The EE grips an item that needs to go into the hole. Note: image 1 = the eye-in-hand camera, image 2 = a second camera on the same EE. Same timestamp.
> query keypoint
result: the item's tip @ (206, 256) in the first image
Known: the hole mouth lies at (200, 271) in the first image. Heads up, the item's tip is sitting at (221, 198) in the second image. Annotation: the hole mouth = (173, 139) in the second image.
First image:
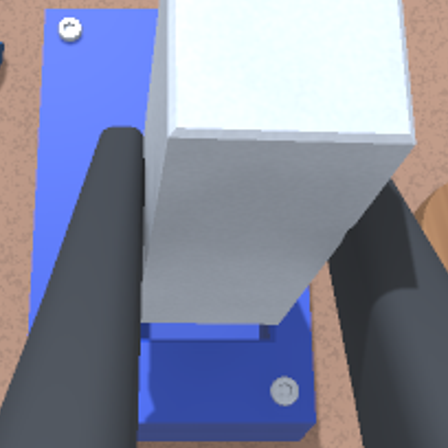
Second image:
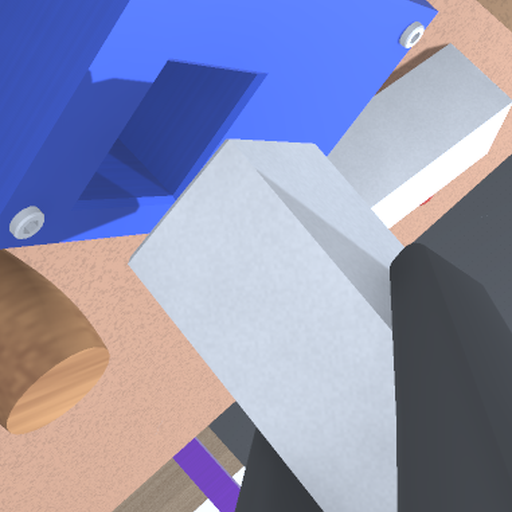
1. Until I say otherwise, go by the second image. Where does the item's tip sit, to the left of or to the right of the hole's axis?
Left
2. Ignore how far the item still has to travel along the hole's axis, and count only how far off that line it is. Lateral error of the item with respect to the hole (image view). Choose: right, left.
Left
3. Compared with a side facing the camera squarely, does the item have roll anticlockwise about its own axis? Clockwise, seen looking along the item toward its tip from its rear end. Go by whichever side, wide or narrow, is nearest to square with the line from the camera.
Yes
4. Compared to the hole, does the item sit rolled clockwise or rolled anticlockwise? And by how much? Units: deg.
0°
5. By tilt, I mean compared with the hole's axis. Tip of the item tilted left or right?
Right
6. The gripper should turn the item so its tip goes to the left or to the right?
So the tip goes to the left.
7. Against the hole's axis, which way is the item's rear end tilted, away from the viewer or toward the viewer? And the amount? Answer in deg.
1° away
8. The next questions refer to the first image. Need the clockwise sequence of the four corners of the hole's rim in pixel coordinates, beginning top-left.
(134, 208), (265, 208), (270, 337), (132, 337)
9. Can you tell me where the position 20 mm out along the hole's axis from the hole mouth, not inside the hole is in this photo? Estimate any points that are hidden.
(204, 237)
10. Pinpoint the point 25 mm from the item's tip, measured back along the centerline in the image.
(222, 209)
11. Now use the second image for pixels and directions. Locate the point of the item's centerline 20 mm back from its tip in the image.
(304, 298)
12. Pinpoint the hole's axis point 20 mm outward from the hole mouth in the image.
(259, 229)
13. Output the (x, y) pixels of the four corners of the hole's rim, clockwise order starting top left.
(169, 64), (261, 78), (176, 199), (78, 205)
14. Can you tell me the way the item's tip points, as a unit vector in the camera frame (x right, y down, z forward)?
[-0.62, -0.76, 0.19]
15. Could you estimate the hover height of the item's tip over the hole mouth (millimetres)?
12.5
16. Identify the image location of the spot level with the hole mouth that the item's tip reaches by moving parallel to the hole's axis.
(167, 142)
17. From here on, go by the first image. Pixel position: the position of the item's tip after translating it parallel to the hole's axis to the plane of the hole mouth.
(203, 276)
